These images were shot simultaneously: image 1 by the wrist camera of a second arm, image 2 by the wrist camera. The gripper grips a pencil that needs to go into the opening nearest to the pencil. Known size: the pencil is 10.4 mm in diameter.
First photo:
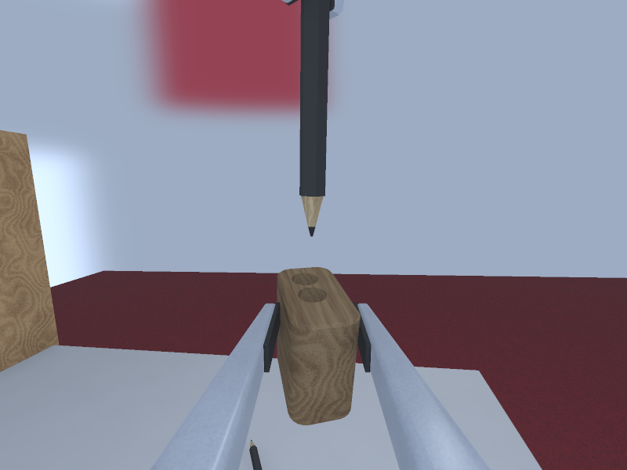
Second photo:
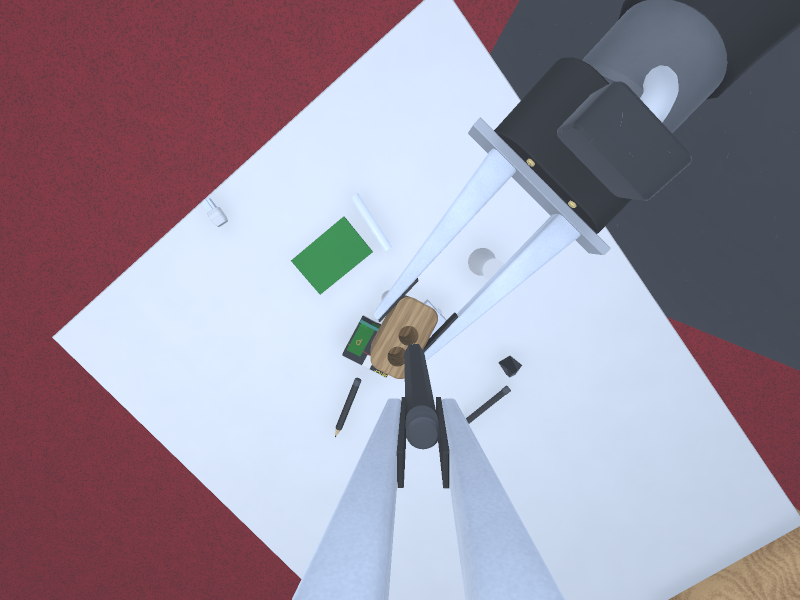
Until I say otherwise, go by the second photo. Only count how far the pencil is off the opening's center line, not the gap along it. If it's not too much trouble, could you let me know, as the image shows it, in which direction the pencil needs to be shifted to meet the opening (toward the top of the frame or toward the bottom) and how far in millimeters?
Toward the top of the frame, 1.5 mm
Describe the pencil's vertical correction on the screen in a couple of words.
Move it up
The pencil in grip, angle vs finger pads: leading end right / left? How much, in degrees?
left, 2 degrees
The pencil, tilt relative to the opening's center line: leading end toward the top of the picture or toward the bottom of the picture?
up
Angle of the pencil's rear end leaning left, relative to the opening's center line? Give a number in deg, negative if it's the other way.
4
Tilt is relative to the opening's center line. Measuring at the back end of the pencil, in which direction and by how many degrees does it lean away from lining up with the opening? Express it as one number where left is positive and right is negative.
+4°
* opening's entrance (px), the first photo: (312, 294)
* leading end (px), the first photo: (311, 236)
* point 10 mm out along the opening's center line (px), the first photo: (313, 273)
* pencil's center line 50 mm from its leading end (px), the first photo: (313, 103)
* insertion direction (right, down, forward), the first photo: [-0.04, 0.94, 0.32]
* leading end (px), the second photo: (413, 344)
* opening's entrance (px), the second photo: (408, 335)
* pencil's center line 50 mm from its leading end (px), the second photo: (416, 374)
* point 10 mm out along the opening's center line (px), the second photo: (410, 337)
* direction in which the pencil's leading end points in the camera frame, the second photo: [0.00, -0.15, 0.99]
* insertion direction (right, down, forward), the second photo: [-0.07, -0.04, 1.00]
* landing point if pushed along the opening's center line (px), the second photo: (409, 338)
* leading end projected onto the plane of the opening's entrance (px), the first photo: (309, 293)
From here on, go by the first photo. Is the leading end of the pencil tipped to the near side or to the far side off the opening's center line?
near side
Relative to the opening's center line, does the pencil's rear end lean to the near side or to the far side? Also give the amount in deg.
far side, 7 degrees
